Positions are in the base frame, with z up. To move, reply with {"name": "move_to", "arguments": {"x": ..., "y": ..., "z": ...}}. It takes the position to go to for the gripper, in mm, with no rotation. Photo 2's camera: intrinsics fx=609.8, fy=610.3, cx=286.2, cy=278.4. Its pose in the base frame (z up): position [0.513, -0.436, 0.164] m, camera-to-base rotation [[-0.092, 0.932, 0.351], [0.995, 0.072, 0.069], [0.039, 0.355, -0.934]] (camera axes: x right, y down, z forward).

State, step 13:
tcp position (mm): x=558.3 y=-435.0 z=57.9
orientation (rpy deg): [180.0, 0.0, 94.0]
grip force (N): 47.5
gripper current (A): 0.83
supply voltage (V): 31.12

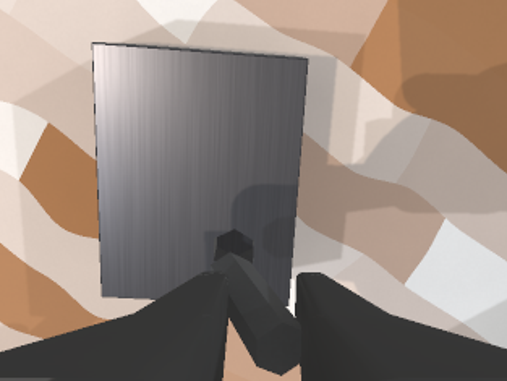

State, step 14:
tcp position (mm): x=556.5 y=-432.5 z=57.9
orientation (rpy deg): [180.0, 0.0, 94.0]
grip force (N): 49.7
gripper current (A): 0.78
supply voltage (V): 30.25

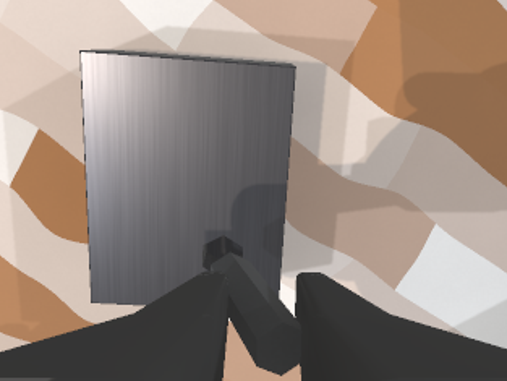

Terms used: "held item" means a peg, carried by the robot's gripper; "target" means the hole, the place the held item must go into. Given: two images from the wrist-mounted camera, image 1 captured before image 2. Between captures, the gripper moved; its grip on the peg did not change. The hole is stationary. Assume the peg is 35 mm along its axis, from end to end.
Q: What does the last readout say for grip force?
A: 49.7 N

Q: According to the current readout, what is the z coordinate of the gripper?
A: 57.9 mm

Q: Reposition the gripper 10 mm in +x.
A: {"name": "move_to", "arguments": {"x": 566.5, "y": -432.5, "z": 57.9}}
